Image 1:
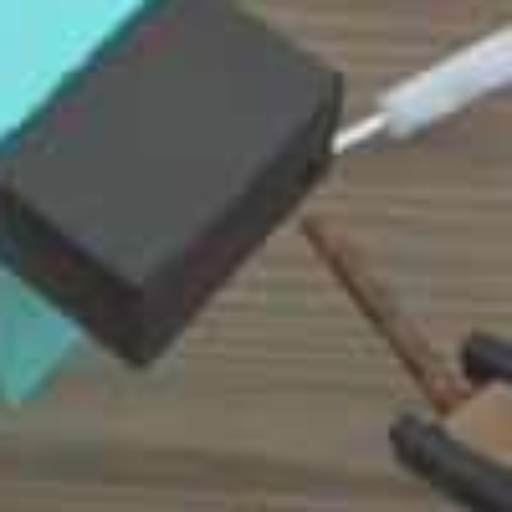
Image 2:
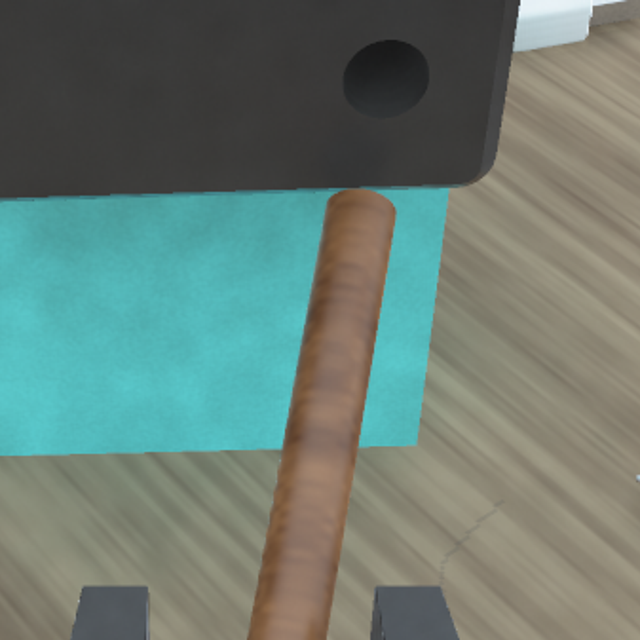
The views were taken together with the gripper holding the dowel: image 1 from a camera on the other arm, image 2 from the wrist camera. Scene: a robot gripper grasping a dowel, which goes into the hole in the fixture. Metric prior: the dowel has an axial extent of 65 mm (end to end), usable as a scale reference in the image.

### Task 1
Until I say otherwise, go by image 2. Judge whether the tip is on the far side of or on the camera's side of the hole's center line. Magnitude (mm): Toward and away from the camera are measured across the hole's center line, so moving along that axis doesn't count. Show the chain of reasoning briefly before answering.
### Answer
Image 2: tip at (360, 211), hole at (385, 80)
Image 1: tip at (311, 217), hole at (306, 174)
Let g be the gap along the axis, d the offset away from image 2's camera, and s the offset to the right in image 2
s ≈ -3.4 mm
In image 2 it looks 10.5 mm out along the axis: 0.56 g + 0.83 d + 0.02 s = 10.5
In image 1 it looks 5.7 mm out along the axis: 0.97 g + 0.24 d + 0.08 s = 5.7
Solving: g = 3.6 mm, d = 10.3 mm
Answer: far side, 10.3 mm
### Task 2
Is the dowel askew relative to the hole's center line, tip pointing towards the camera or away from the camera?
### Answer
towards
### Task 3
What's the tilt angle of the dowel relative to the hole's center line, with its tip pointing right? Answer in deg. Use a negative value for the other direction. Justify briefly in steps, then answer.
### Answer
Tip at (360, 211)
30 mm back along its center line: (308, 511)
If it were straight, that would be at (385, 455)
The difference has a component of 85.6 px left
At about 12.25 px/mm, that's 85.6 / 12.25 = 7.0 mm
Its rear end leans asin(7.0 / 30) = 13° that way, so its tip points right
Answer: 13
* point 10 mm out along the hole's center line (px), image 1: (347, 203)
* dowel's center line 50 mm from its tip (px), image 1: (465, 420)
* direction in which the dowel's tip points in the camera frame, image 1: [-0.59, -0.79, 0.15]
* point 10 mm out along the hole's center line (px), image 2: (394, 152)
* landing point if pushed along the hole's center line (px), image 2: (358, 186)
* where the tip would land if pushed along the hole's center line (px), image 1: (297, 206)
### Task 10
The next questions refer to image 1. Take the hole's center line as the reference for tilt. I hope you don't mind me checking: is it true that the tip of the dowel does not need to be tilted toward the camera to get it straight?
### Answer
Yes
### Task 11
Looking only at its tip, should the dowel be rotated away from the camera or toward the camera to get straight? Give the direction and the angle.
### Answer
Away from the camera, 11°
